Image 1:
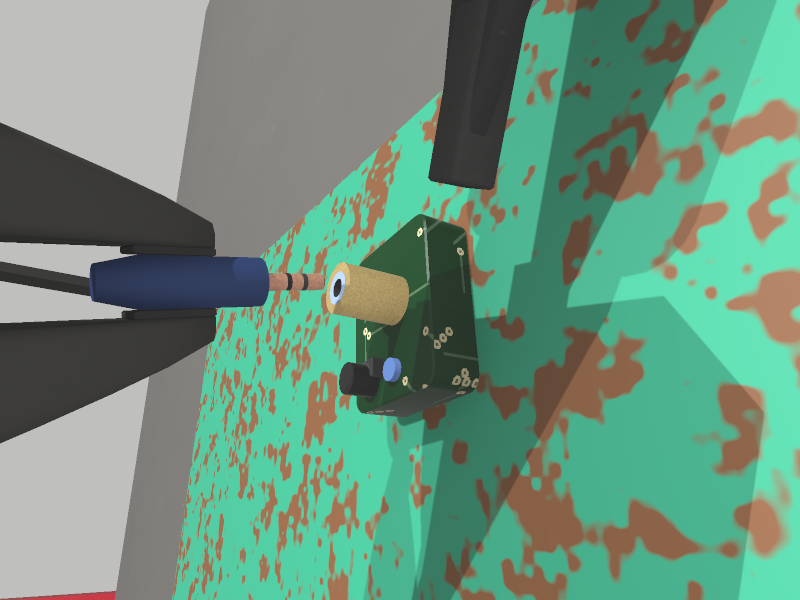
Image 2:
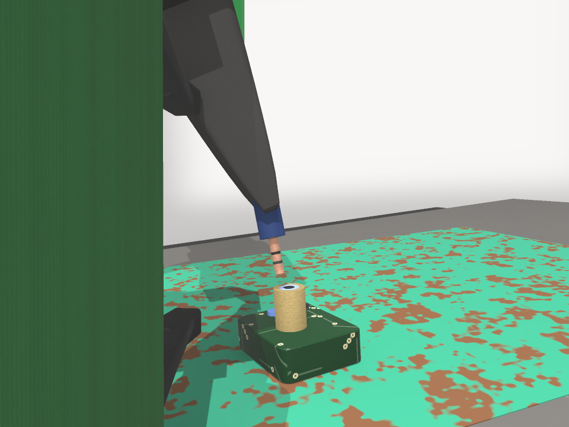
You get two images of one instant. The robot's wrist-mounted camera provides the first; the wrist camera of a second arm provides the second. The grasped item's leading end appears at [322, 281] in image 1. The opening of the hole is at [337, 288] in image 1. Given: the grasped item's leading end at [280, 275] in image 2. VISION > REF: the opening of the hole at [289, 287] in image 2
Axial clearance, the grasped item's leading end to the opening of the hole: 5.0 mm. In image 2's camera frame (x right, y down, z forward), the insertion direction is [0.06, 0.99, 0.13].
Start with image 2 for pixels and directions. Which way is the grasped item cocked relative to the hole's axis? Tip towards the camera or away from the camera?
Towards
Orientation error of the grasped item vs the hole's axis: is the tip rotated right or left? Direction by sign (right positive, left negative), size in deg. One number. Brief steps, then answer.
Tip at [280, 275]
20 mm back along its center line: [269, 221]
If it were straight, that would be at [276, 221]
The difference has a component of 7.4 px left
At about 2.74 px/mm, that's 7.4 / 2.74 = 2.7 mm
Its tail end leans asin(2.7 / 20) = 8° that way, so its tip points right
Final answer: 8
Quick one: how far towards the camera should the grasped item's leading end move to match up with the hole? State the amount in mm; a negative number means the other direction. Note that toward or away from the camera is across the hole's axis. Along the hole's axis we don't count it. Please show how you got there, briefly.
Image 2: tip at [280, 275], hole at [289, 287]
Image 1: tip at [322, 281], hole at [337, 288]
Let g be the gap along the axis, d the offset away from image 2's camera, and s the offset to the right in image 2
s ≈ -3.0 mm
In image 2 it looks 4.7 mm out along the axis: 0.96 g + 0.27 d = 4.7
In image 1 it looks -0.6 mm across the axis (down is positive): 1.0 d = -0.6
Solving: g = 5.1 mm, d = -0.6 mm
Final answer: -0.6
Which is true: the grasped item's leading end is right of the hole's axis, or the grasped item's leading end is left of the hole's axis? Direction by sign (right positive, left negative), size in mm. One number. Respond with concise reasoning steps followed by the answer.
Tip at [280, 275], hole at [289, 287]
Gap along the axis ≈ 5.0 mm
Pushed straight in, it lands at [281, 288]
Its miss has a component of 8.0 px left
Scale that way ≈ 2.71 px/mm
Offset = 8.0 / 2.71 = 3.0 mm
Final answer: -3.0
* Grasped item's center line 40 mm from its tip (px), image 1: [111, 282]
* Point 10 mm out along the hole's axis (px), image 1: [294, 278]
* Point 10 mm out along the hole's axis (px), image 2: [287, 260]
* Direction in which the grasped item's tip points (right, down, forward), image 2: [0.20, 0.98, -0.07]
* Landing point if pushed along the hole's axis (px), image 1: [343, 286]
